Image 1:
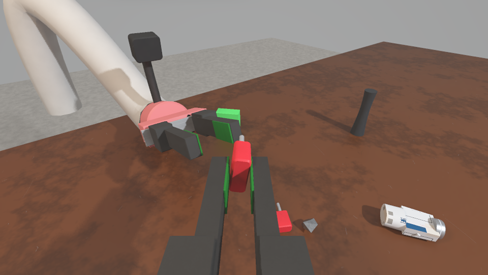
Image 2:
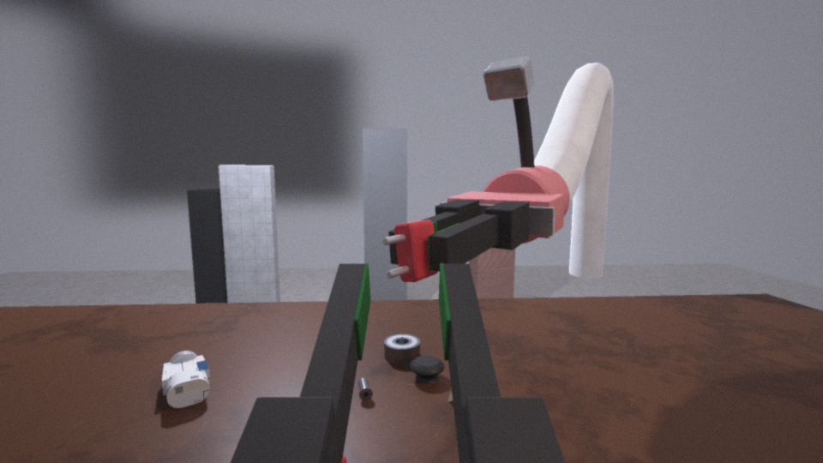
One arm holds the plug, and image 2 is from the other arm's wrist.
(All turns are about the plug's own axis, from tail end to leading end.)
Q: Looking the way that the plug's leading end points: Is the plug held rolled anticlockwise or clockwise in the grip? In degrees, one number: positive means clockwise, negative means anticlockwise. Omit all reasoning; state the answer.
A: 8
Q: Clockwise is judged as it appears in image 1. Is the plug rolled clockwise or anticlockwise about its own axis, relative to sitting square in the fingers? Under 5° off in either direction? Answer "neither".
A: clockwise
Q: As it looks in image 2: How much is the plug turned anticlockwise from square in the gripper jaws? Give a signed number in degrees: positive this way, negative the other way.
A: 8
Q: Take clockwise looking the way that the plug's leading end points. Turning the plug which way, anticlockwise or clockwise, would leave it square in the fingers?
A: anticlockwise
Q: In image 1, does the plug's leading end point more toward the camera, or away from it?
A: away
